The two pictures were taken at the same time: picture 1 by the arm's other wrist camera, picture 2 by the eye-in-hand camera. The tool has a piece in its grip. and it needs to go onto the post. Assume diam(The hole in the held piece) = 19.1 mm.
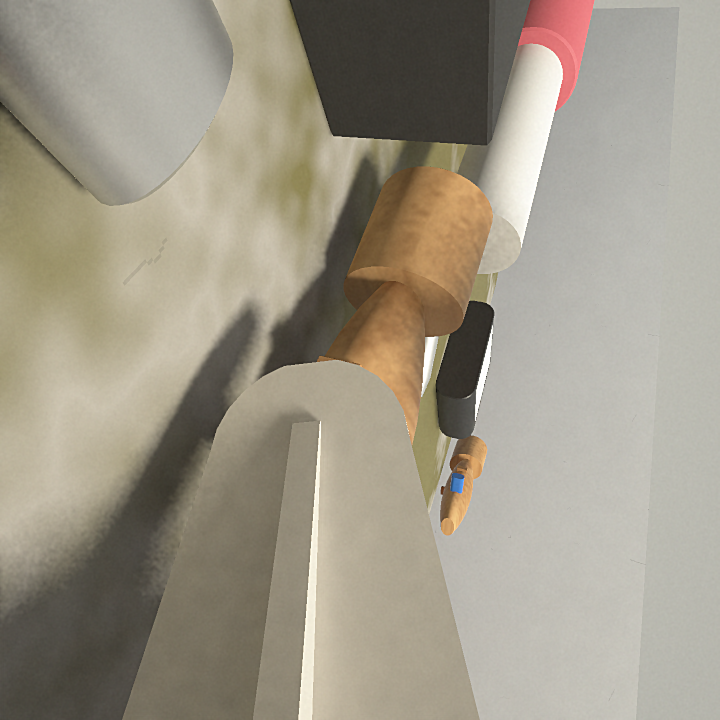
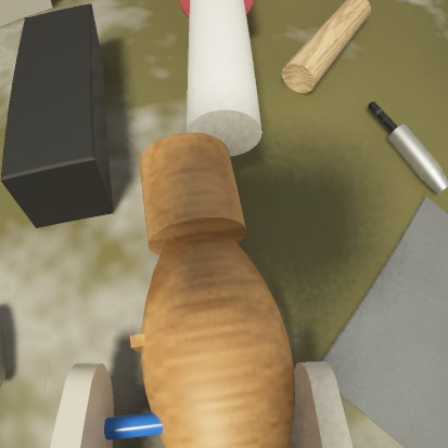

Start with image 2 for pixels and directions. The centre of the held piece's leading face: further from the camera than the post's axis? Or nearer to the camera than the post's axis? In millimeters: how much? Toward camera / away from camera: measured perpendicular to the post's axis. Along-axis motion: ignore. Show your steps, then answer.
Image 2: leading end at (184, 159), post at (224, 135)
Image 1: leading end at (435, 209), post at (476, 243)
Let g be the gap along the axis, d the offset away from image 2's camera, and s the offset to the right in image 2
s ≈ -9.7 mm
In image 2 it looks 5.7 mm out along the axis: 0.77 g + 0.64 d + 0.04 s = 5.7
In image 1 it looks -9.6 mm across the axis (right is positive): -0.97 d + 0.23 s = -9.6
Solving: g = 1.6 mm, d = 7.6 mm
So: Further, 7.6 mm
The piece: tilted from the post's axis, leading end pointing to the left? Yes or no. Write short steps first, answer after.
Leading end at (184, 159)
50 mm back along its center line: (217, 361)
If it were straight, that would be at (181, 363)
The difference has a component of 35.3 px to the right
At about 4.83 px/mm, that's 35.3 / 4.83 = 7.3 mm
Its back end leans asin(7.3 / 50) = 8° that way, so its leading end points to the left
So: Yes
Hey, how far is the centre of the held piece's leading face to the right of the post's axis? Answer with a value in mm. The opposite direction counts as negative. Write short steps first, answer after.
Leading end at (184, 159), post at (224, 135)
Gap along the axis ≈ 1.7 mm
Pushed straight on, it lands at (184, 154)
Its miss has a component of 40.0 px to the left
Scale that way ≈ 4.13 px/mm
Offset = 40.0 / 4.13 = 9.7 mm
So: -9.7
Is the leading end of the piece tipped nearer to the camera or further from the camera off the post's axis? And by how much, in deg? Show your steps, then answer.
If it were straight, the piece would be seen about 54° from end-on
It's seen about 56° from end-on
Its back end leans 56 - 54 = 2° further from the camera, so its leading end points nearer to the camera
So: Nearer, 2 degrees
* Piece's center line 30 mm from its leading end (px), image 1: (389, 341)
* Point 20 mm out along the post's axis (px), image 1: (454, 317)
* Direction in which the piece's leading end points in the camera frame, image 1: [0.33, -0.87, 0.36]
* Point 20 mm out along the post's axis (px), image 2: (227, 207)
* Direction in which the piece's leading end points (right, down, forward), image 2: [-0.15, -0.96, 0.23]
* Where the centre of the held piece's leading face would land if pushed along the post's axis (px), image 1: (437, 203)
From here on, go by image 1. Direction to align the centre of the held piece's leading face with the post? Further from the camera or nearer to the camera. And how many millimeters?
Further, 7.1 mm
